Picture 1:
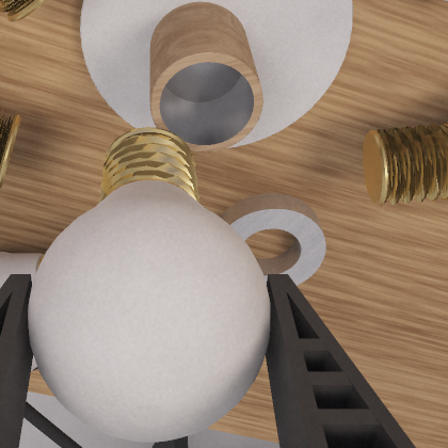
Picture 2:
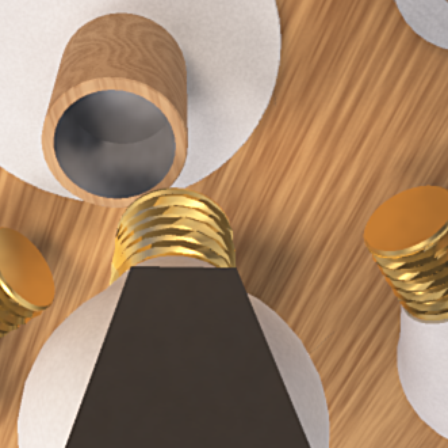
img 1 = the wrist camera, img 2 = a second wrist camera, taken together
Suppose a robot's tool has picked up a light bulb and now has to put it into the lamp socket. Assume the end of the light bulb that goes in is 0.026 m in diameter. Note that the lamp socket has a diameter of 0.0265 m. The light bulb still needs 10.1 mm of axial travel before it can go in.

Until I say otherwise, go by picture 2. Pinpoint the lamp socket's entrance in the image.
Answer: (114, 146)
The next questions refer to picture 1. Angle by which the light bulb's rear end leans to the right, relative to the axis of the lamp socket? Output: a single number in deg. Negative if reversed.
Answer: 0
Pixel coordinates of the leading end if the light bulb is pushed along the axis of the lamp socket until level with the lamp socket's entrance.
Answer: (149, 145)
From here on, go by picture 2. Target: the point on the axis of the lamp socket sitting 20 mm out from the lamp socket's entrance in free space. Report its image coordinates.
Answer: (108, 194)
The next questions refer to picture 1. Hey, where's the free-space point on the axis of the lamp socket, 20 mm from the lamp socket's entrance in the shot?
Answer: (212, 143)
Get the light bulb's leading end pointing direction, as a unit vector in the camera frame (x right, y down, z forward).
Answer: [0.00, -0.58, 0.82]
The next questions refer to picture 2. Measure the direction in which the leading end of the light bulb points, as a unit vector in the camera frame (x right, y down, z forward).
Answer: [0.00, -0.58, 0.82]
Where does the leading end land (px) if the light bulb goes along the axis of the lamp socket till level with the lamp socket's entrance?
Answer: (174, 210)
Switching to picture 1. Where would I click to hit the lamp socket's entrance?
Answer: (206, 105)
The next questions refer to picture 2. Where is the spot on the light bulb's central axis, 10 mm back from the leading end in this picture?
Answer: (174, 262)
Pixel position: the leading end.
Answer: (174, 235)
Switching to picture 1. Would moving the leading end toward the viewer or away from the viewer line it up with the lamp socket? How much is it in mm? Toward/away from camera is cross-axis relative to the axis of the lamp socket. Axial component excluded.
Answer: 11.8 mm toward
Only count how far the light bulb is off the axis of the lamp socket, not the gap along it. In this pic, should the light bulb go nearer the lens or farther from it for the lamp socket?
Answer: Nearer
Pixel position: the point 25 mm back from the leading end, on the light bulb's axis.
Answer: (149, 220)
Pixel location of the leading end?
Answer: (149, 164)
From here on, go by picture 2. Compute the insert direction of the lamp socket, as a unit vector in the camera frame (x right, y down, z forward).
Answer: [0.00, -0.58, 0.82]
